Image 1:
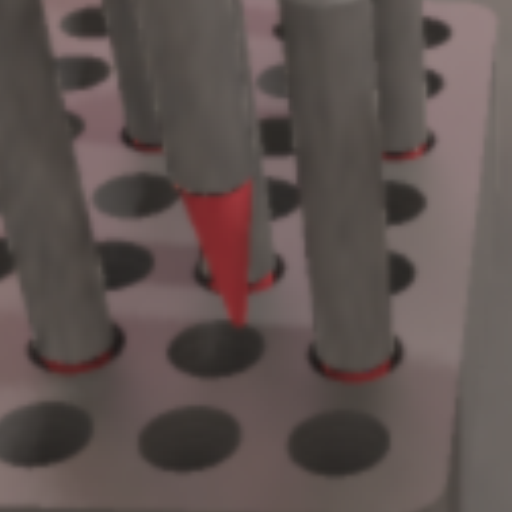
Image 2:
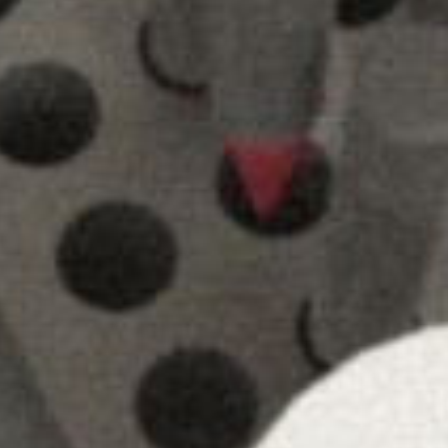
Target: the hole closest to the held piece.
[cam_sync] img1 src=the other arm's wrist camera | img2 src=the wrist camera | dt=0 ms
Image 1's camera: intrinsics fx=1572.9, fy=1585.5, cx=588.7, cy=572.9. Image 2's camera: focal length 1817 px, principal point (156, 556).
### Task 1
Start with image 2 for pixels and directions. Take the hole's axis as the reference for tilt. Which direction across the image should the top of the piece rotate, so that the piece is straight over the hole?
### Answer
Right
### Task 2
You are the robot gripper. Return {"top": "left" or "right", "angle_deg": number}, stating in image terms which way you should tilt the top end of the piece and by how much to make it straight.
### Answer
{"top": "right", "angle_deg": 1.7}
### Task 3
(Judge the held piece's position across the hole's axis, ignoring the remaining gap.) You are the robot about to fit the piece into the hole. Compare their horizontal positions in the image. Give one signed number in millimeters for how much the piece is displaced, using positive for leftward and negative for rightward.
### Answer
+1.1 mm
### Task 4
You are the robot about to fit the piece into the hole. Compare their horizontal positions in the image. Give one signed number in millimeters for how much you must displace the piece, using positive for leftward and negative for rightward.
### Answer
-1.1 mm
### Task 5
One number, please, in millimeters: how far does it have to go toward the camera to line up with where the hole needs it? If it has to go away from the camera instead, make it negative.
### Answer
-7.2 mm
